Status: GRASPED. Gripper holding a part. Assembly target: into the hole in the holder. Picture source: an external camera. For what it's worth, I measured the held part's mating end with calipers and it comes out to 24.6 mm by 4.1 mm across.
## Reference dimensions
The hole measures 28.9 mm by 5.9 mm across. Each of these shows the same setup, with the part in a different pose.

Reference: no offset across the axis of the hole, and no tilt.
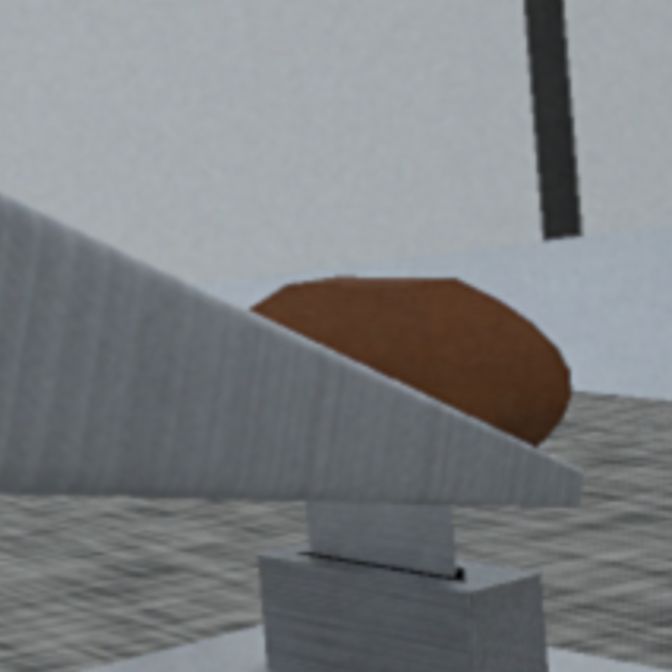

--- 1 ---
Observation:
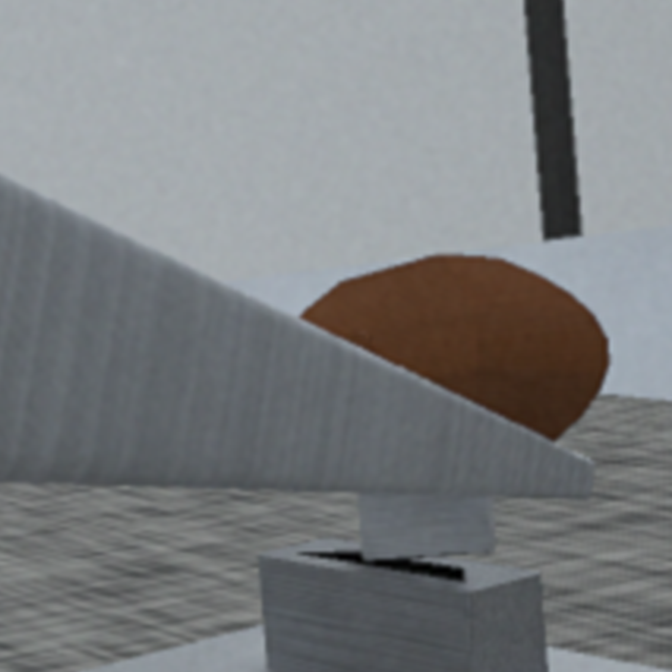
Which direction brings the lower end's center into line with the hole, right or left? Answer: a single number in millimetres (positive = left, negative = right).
5.3
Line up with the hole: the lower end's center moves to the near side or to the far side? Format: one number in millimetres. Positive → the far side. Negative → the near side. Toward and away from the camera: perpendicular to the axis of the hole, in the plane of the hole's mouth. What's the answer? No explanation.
6.3
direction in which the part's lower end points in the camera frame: [0.01, 0.98, -0.21]

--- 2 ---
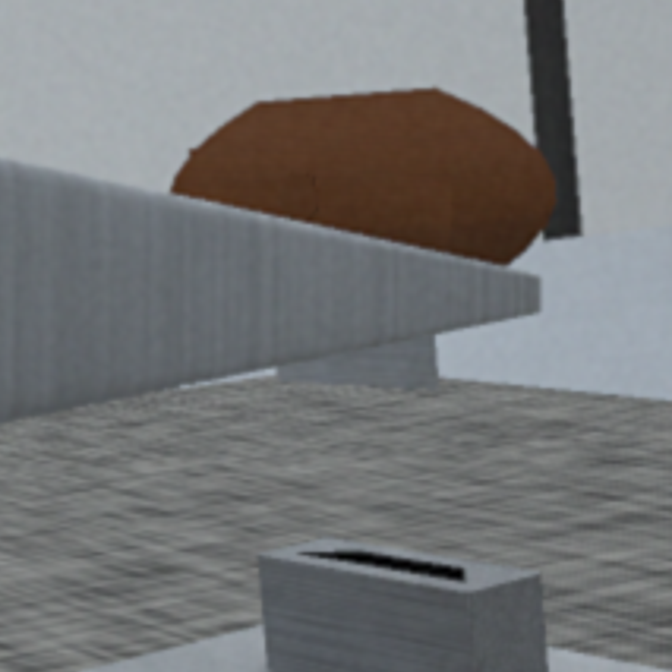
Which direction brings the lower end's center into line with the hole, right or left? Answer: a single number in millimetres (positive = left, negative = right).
-1.4
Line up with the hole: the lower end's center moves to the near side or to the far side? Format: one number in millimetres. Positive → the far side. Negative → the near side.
6.7
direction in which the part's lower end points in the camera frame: [0.08, 1.00, 0.03]

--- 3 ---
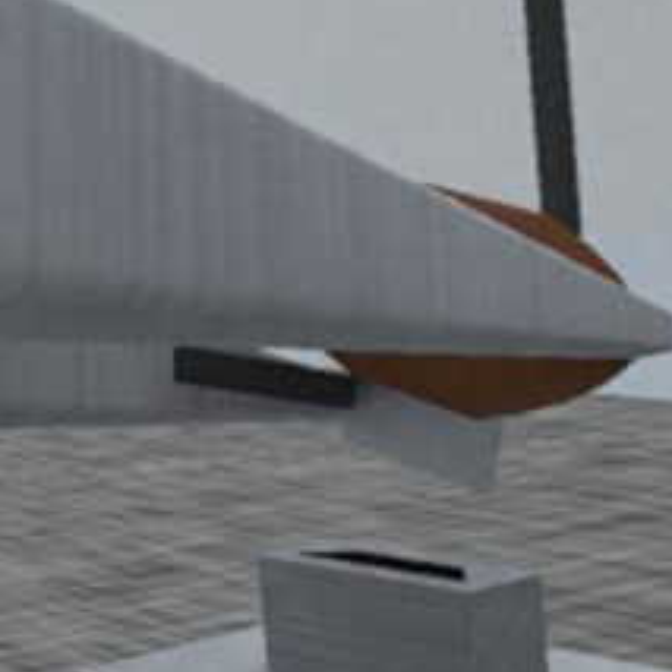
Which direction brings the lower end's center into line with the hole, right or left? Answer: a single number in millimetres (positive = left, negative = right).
4.7
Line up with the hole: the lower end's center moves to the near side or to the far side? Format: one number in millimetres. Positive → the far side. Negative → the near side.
-11.2
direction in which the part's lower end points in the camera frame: [-0.10, 0.98, 0.18]

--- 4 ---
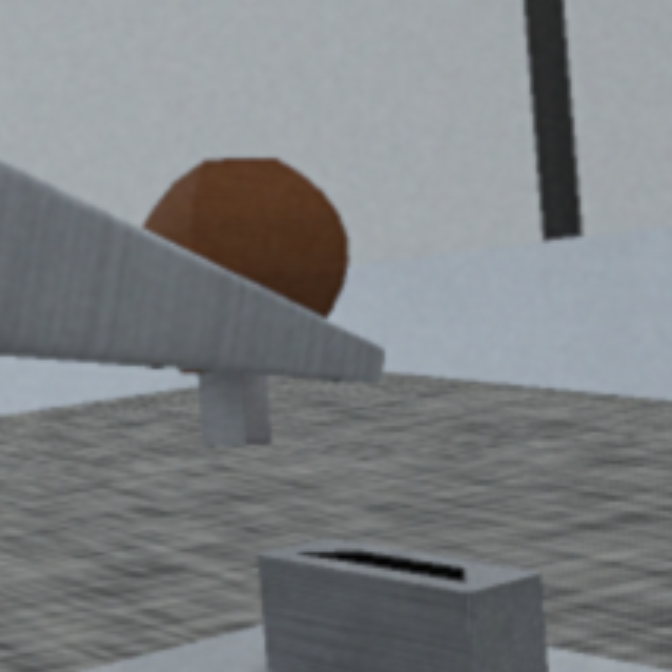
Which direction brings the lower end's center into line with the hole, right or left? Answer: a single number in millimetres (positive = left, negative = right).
-17.2
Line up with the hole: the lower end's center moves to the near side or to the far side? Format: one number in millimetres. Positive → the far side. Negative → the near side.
-0.1
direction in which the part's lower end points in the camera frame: [0.04, 0.99, -0.14]
